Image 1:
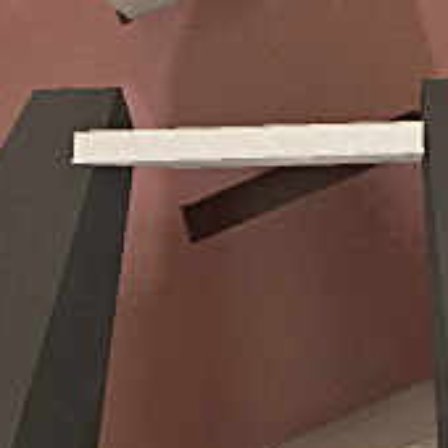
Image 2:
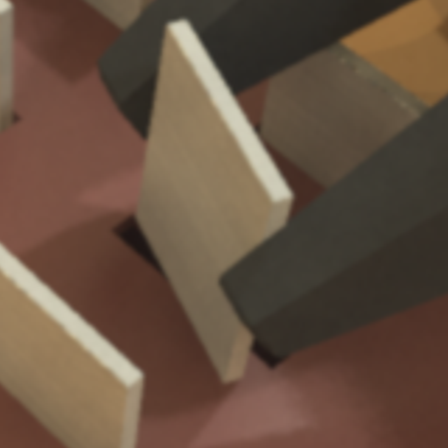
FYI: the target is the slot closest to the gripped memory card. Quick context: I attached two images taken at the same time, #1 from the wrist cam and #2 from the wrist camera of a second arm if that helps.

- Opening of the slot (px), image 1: (306, 175)
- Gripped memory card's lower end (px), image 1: (300, 154)
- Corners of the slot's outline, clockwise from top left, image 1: (178, 207), (417, 108), (431, 143), (191, 244)
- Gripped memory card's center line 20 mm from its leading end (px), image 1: (271, 147)
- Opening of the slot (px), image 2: (200, 288)
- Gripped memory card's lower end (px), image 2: (186, 296)
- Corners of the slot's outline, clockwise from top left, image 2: (110, 230), (133, 213), (296, 351), (272, 370)
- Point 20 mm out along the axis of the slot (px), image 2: (219, 176)
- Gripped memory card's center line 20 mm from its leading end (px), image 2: (210, 184)
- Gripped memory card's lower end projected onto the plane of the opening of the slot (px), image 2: (186, 298)
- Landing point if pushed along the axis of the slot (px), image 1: (300, 154)

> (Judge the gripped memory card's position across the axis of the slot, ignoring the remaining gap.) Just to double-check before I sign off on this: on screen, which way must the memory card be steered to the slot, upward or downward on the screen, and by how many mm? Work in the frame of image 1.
Downward, 2.0 mm

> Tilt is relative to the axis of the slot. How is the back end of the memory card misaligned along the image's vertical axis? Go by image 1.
Tilted down

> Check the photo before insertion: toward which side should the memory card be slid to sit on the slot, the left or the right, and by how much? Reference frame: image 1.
The right, 0.6 mm

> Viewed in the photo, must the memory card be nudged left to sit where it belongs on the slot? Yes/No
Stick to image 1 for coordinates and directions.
No

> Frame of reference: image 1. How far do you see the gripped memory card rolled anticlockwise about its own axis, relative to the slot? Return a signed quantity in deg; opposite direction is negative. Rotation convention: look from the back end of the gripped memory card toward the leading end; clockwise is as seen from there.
-20

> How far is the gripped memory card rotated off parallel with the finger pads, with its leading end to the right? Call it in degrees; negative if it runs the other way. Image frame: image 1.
2

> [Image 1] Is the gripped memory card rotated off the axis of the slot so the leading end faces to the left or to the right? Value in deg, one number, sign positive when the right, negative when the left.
1

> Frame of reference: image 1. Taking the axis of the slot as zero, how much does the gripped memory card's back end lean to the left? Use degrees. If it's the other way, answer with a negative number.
1

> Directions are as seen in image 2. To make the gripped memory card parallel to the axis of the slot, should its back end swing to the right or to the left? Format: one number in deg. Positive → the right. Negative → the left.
-2
